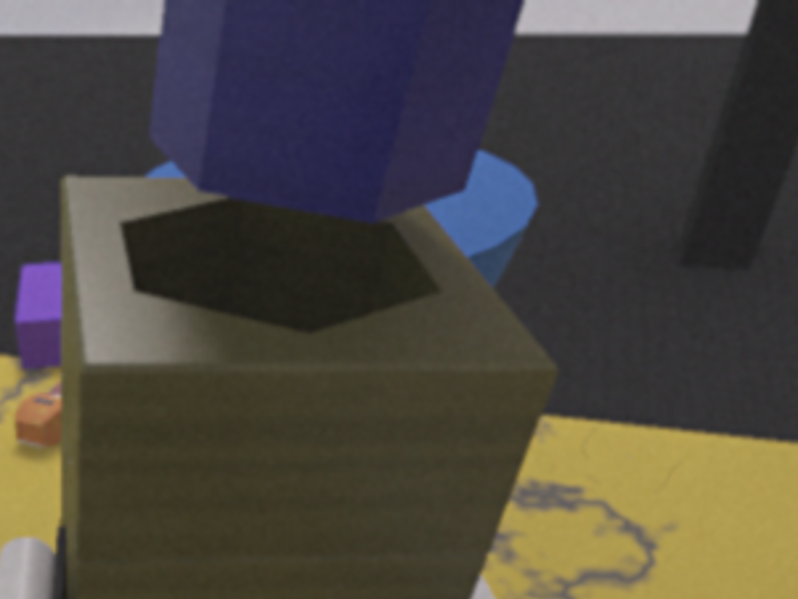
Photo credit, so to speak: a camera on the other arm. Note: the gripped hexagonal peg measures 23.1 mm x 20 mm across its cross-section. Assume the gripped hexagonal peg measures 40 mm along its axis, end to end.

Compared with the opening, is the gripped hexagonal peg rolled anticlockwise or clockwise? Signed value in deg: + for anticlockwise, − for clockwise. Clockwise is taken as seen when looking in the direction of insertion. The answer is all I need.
+10

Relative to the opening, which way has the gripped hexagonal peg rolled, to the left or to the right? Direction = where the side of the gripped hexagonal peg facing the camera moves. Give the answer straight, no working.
Right

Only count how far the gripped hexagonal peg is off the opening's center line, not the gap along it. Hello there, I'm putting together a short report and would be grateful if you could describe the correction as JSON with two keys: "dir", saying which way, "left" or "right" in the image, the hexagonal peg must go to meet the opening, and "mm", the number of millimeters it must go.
{"dir": "left", "mm": 1.2}

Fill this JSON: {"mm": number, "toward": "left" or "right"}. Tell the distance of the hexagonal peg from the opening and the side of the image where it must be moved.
{"mm": 1.2, "toward": "left"}

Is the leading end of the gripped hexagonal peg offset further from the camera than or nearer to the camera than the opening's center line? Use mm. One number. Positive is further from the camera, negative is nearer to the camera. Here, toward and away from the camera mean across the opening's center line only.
+6.7

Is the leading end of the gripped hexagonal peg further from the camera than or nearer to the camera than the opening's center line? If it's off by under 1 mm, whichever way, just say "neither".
Further

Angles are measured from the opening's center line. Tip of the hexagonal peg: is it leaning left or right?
Left.

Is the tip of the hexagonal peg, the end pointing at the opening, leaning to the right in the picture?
No
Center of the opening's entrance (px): [272, 255]
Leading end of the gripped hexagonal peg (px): [303, 163]
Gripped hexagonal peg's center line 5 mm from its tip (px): [319, 86]
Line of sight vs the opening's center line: 68°
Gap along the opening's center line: 4.2 mm
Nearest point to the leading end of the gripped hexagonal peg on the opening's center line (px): [281, 193]
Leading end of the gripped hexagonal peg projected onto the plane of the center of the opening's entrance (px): [293, 221]
